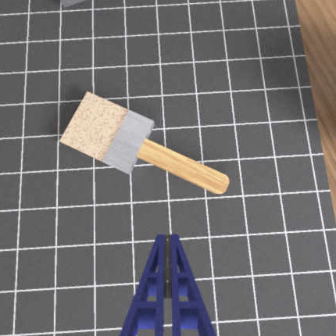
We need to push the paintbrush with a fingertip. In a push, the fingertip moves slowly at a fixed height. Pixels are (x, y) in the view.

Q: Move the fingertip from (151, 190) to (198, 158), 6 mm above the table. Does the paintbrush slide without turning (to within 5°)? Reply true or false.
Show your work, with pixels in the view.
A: In the view, it goes mostly right.
The center of mass is at (133, 144).
The push's line passes below the center of mass.
Pushing right, below the center of mass, turns it counterclockwise.
Answer: false
